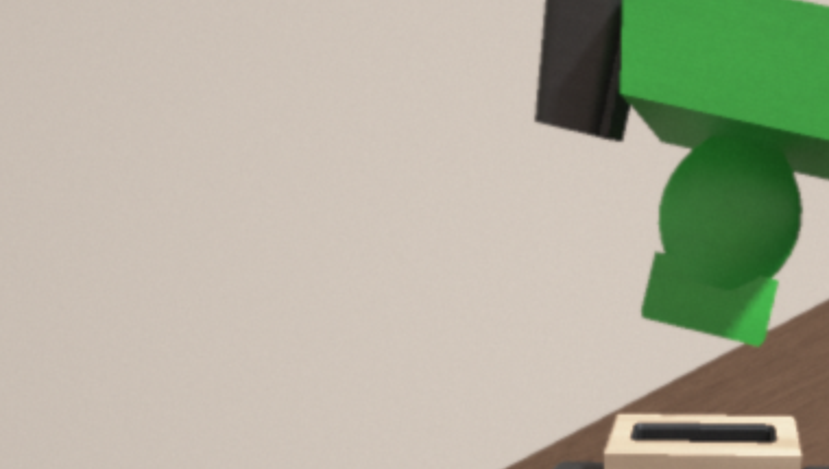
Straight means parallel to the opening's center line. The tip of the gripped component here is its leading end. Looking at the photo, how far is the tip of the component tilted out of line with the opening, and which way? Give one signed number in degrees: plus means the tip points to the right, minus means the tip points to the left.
-13°
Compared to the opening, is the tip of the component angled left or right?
Left.
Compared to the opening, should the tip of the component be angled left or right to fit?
Right.
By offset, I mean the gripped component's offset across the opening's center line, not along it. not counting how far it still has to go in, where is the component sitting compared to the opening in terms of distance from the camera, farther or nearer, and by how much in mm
farther, 6.5 mm
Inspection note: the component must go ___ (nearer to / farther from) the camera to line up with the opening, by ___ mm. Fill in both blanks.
Nearer to, 6.5 mm
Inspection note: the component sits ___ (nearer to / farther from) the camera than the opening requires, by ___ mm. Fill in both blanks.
Farther from, 6.5 mm
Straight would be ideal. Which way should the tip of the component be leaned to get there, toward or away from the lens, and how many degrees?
Away from the lens, 14°
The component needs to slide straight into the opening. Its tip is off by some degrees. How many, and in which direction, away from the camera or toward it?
14 degrees, toward the camera.
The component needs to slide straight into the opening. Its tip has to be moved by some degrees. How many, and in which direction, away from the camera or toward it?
14 degrees, away from the camera.
